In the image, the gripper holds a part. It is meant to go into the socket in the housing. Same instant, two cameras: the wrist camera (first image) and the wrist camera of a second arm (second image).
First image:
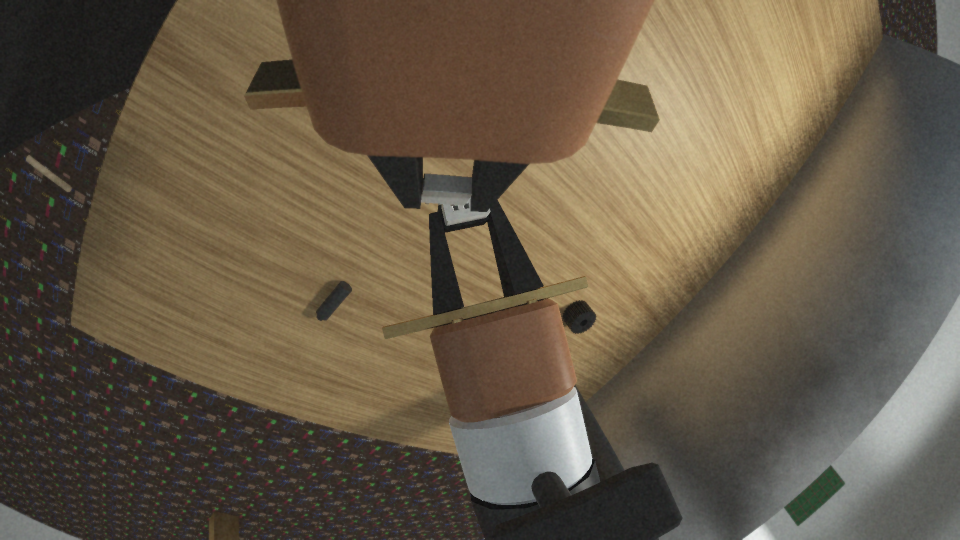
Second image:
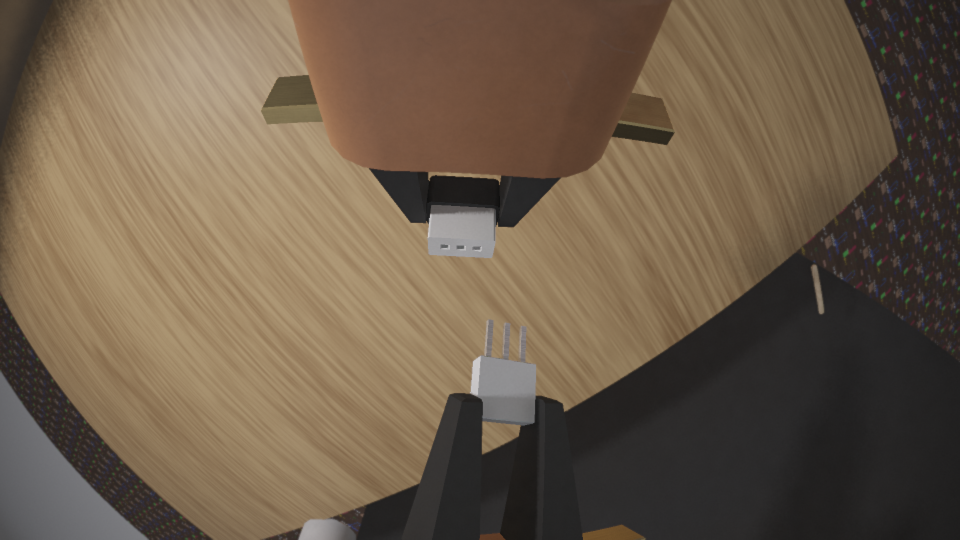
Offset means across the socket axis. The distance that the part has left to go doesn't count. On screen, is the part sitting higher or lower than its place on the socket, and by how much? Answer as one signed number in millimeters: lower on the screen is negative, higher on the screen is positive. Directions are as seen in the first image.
-5 mm
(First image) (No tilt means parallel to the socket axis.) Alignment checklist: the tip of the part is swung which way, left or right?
left
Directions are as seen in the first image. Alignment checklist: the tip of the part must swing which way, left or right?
right
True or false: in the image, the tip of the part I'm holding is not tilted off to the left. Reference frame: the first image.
False
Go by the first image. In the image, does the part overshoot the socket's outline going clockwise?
Yes.
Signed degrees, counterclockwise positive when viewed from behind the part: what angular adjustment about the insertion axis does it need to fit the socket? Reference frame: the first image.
+15
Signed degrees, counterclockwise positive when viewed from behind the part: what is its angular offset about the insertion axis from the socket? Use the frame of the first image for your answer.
-15
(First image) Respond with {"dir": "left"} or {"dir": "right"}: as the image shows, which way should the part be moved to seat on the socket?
{"dir": "right"}
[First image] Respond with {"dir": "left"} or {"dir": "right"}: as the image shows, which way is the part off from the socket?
{"dir": "left"}
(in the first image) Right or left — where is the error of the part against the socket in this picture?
Left
